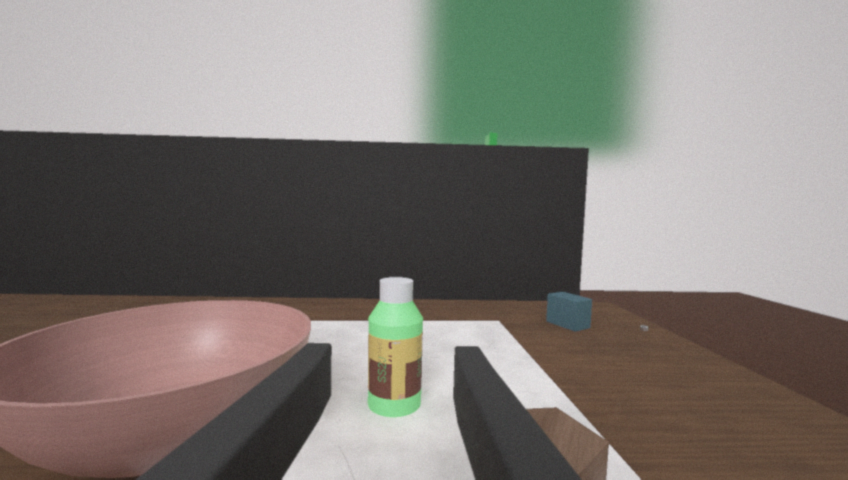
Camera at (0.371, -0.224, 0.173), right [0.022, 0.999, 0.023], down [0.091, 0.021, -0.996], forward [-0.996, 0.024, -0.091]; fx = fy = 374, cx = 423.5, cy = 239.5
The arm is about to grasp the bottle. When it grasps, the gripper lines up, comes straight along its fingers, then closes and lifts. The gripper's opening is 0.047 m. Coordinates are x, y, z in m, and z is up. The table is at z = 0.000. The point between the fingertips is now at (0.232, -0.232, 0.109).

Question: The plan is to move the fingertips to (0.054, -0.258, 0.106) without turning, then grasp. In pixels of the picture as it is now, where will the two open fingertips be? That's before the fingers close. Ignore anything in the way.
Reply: (347, 281) and (402, 282)

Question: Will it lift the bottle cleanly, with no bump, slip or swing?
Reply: No

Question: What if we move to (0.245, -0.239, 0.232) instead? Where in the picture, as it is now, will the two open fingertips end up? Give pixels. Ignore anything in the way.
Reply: (300, 17) and (447, 21)

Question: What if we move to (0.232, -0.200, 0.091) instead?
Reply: (414, 414) and (533, 416)

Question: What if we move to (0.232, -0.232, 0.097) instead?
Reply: (331, 400) and (452, 402)

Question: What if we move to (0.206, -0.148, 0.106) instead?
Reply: (526, 352) and (628, 354)

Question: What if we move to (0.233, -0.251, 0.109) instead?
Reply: (281, 370) and (404, 373)

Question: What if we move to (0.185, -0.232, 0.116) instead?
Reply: (352, 316) and (444, 318)

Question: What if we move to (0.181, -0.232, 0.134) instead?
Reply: (353, 279) and (445, 281)

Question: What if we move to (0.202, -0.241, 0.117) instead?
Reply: (325, 324) and (426, 326)
